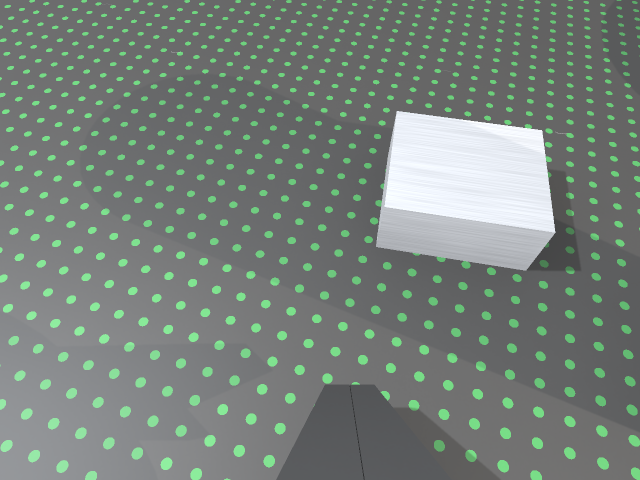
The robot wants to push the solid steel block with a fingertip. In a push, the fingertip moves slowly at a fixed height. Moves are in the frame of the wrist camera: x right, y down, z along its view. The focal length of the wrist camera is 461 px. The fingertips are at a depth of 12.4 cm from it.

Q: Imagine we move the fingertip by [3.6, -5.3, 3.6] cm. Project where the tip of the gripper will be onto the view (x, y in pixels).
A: [446, 206]

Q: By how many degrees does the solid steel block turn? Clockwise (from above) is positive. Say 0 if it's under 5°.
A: 0
